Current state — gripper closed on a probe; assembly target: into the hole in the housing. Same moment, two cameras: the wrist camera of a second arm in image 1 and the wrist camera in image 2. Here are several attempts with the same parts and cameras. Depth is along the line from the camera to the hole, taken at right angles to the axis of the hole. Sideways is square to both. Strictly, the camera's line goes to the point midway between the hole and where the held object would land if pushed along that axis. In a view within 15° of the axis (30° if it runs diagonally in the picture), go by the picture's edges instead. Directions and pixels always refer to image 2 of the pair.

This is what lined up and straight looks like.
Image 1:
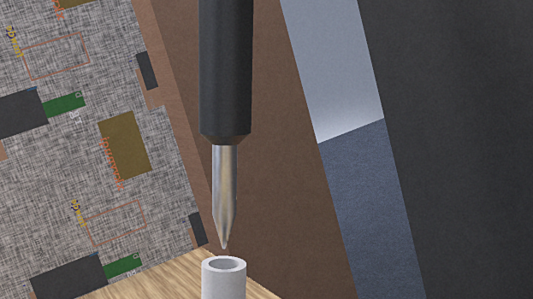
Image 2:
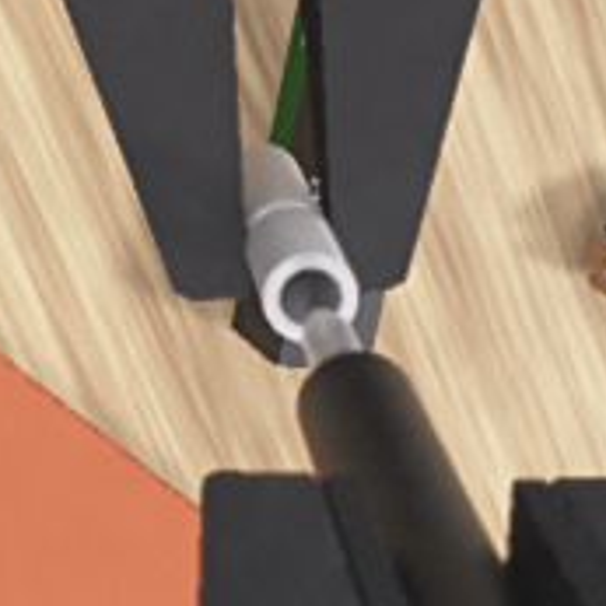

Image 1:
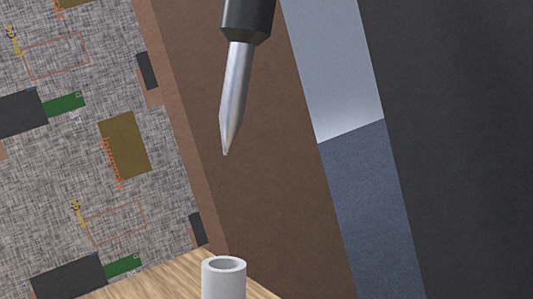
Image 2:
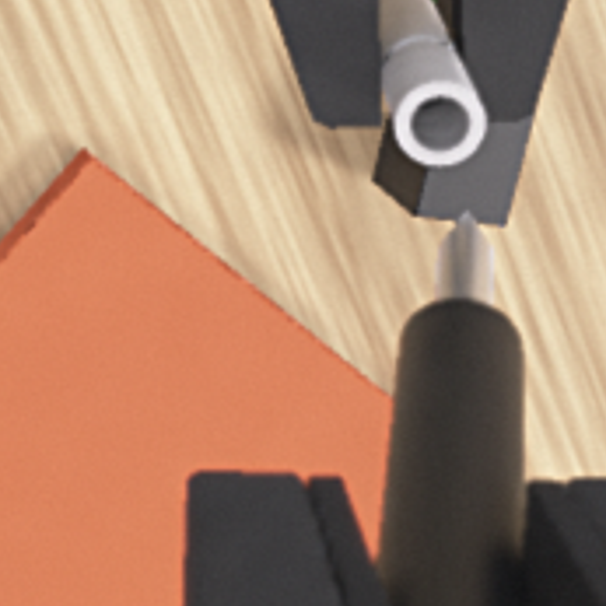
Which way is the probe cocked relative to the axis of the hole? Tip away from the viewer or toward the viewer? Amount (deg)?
3° toward
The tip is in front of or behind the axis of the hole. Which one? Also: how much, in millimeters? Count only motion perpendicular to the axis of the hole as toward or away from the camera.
1.5 mm behind
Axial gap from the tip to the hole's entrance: 20.3 mm

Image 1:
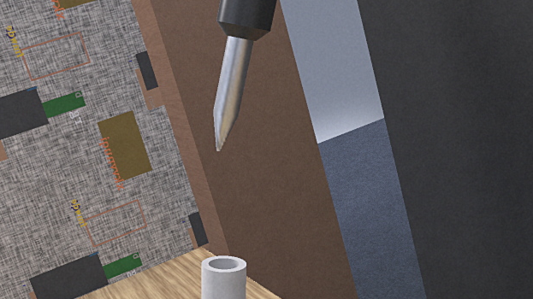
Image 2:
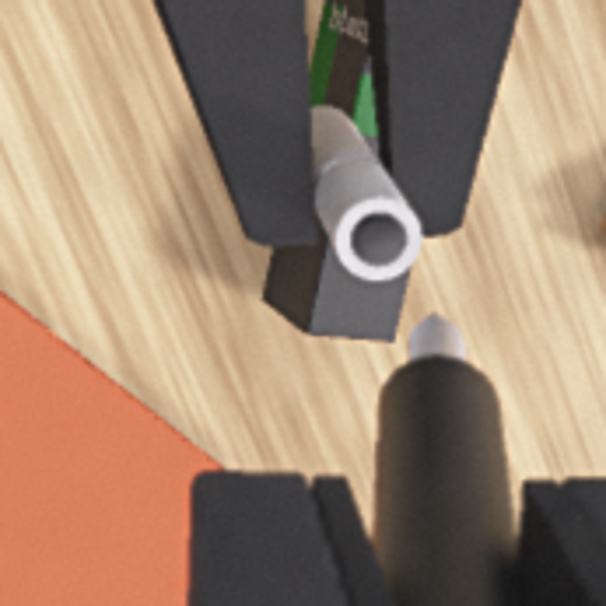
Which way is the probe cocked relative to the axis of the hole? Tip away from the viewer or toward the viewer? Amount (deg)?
6° away
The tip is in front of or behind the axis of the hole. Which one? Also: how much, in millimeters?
0.7 mm behind
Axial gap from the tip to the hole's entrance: 21.3 mm

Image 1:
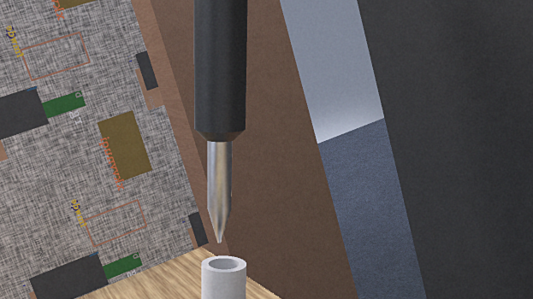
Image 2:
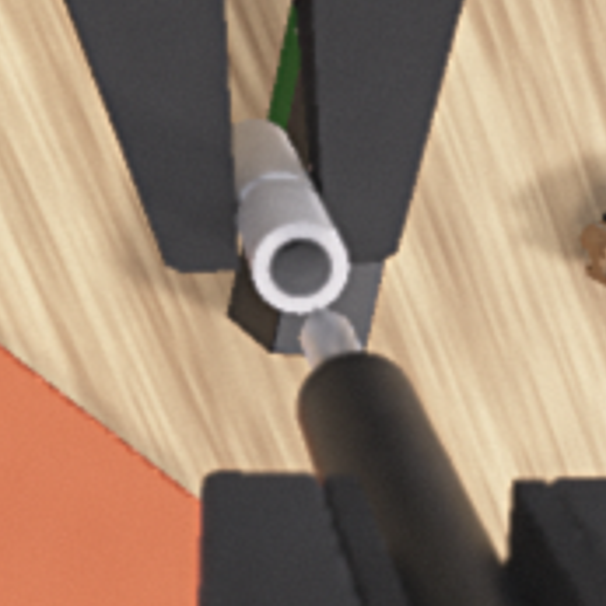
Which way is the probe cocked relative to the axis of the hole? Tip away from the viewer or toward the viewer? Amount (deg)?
0°
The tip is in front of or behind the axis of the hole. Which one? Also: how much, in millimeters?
2.9 mm behind
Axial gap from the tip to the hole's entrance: 3.2 mm

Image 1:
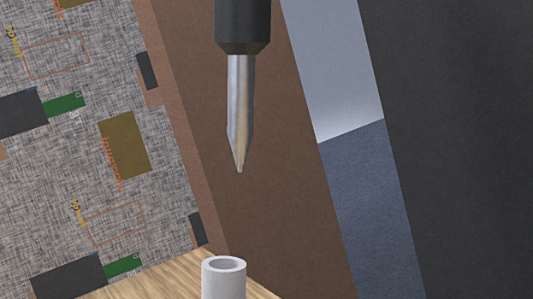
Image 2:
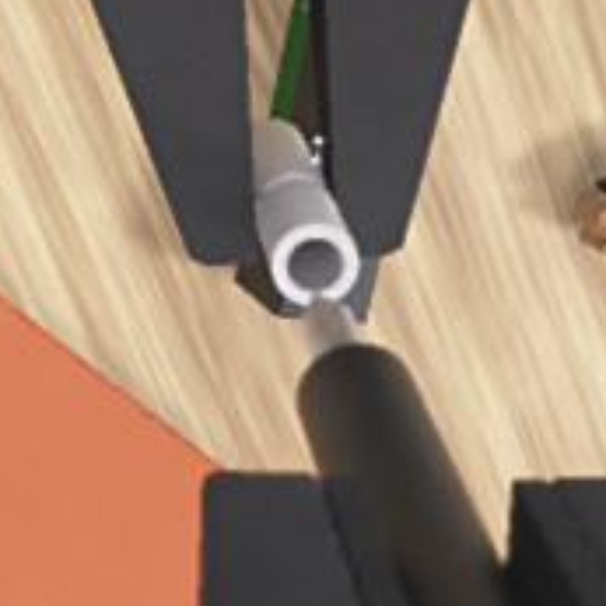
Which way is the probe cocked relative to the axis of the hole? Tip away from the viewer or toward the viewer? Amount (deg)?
0°
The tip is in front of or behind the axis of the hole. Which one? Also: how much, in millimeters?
4.6 mm in front
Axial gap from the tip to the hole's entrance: 18.4 mm
